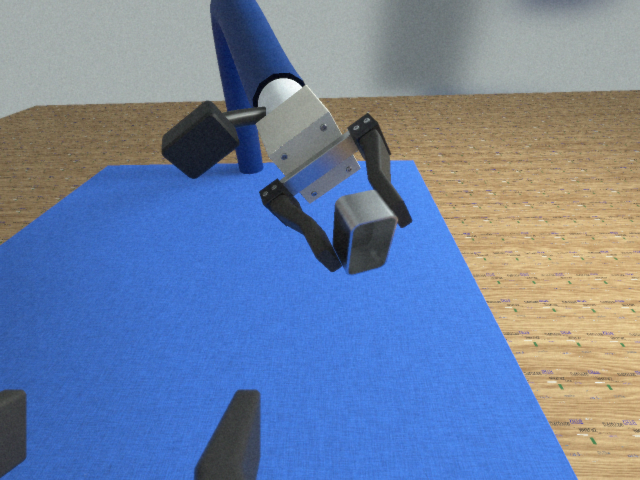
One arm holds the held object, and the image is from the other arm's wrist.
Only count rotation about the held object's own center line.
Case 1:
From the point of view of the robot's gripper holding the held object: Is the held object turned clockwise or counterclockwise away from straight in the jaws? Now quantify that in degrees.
counterclockwise, 31°

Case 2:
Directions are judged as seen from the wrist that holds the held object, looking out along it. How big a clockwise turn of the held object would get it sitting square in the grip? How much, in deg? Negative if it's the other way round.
31

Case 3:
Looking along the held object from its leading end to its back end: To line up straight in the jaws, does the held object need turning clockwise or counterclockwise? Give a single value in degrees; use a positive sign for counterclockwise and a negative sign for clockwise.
31
